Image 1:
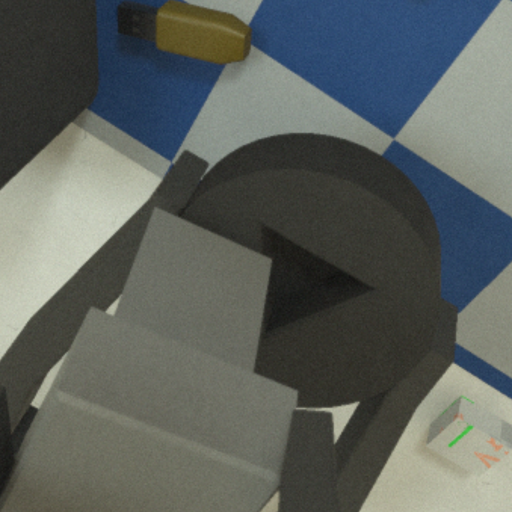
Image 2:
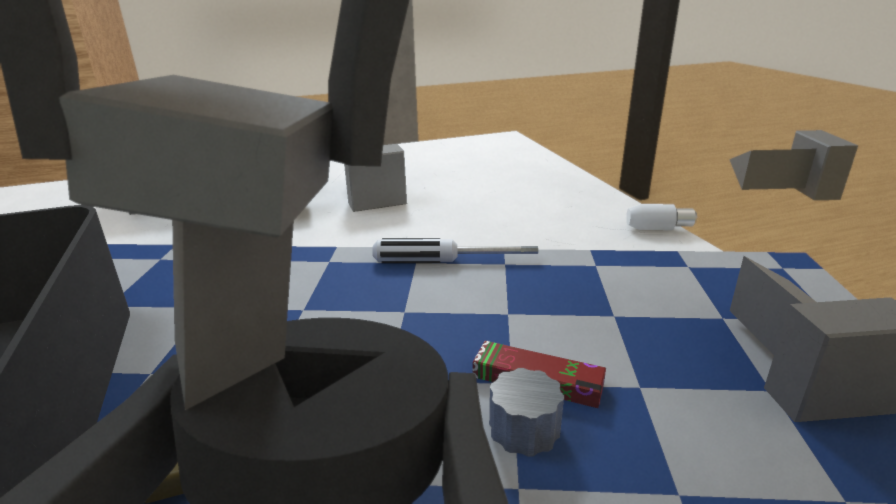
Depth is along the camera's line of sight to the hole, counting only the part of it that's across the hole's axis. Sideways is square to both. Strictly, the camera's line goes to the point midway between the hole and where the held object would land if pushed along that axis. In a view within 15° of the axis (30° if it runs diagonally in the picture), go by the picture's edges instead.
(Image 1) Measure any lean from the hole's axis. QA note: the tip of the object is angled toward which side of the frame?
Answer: Left

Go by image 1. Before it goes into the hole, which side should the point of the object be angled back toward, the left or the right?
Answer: It should be angled back toward the right.

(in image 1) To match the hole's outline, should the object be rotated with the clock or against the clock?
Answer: with

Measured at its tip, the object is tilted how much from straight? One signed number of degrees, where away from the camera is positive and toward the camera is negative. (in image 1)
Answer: -5°

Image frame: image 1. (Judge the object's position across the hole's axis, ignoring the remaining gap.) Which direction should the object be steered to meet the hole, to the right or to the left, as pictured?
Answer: It should be steered to the right.

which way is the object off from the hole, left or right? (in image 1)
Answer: left

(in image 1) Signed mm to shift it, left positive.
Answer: -24.3 mm
